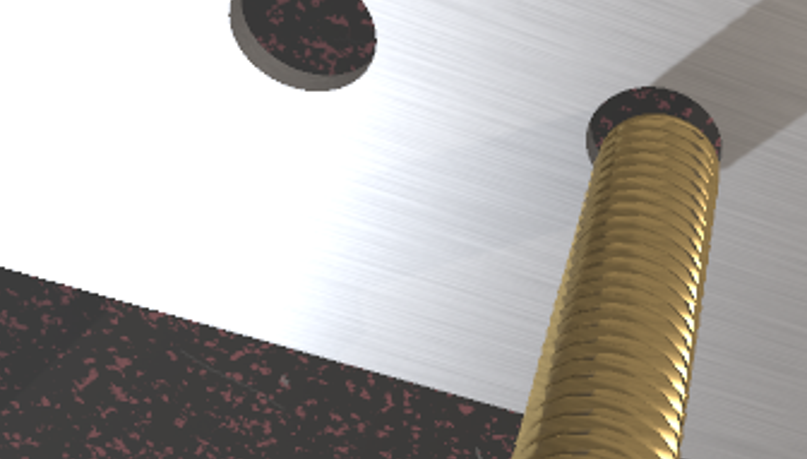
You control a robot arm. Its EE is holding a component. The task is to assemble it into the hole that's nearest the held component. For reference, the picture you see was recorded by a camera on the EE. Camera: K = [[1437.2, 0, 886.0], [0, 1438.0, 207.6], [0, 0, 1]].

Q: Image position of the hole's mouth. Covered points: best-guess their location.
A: (654, 146)

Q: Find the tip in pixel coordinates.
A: (659, 163)

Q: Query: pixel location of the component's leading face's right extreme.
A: (717, 176)

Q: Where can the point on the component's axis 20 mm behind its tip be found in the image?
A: (632, 289)

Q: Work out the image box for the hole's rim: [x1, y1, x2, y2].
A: [586, 86, 721, 202]

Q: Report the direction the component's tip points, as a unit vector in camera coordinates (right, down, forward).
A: [-0.02, -0.55, 0.83]

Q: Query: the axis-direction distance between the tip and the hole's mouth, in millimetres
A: 3.4

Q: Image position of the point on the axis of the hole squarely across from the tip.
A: (650, 164)

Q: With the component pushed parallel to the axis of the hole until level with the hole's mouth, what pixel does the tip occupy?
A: (663, 145)
